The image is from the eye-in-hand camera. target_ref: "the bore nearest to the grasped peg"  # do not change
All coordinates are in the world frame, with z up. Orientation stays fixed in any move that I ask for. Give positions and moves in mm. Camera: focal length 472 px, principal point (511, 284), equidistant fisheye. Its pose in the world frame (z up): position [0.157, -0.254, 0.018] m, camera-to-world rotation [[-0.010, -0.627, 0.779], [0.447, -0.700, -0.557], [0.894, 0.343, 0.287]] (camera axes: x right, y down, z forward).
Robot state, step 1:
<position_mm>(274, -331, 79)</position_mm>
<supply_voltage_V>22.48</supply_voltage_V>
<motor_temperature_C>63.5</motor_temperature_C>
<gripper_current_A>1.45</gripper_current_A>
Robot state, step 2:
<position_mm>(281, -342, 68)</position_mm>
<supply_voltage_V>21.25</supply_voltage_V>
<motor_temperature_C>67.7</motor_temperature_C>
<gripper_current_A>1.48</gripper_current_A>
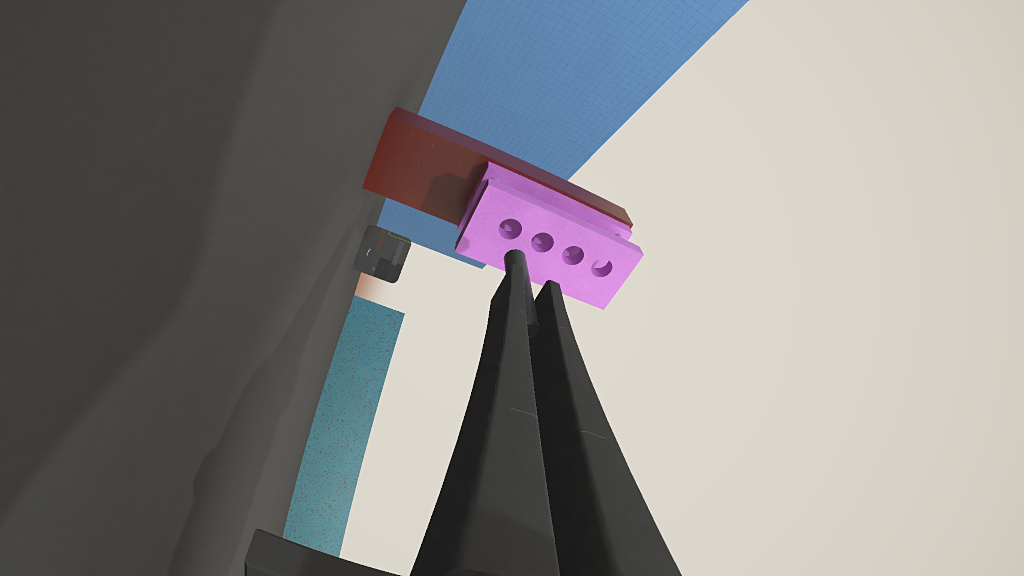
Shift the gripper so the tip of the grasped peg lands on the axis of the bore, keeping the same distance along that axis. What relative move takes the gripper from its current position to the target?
(0, -1, 0)
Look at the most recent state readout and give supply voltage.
21.25 V
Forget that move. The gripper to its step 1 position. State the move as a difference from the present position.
(-7, 11, 11)
